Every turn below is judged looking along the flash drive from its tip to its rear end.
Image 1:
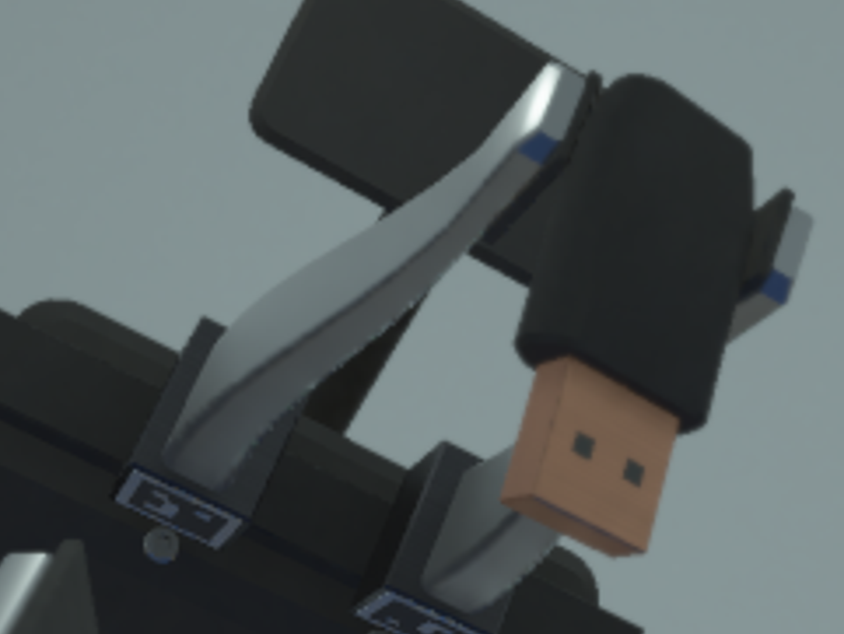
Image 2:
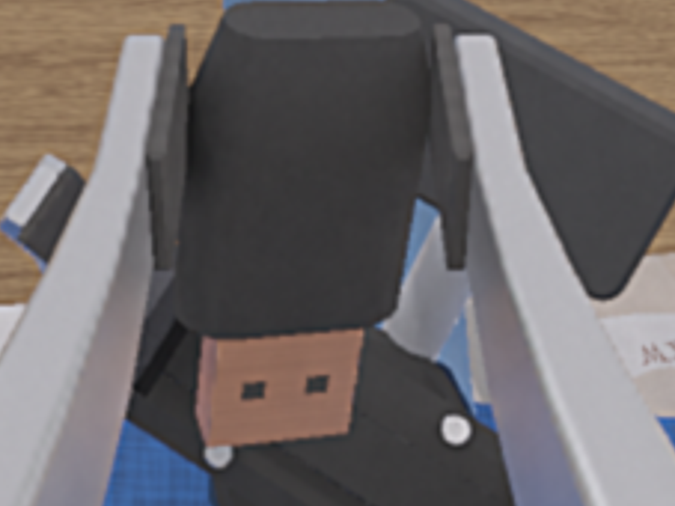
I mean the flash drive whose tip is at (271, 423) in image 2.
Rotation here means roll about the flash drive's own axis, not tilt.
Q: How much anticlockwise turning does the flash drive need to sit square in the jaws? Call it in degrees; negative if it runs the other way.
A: 16
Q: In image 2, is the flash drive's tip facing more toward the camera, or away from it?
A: away
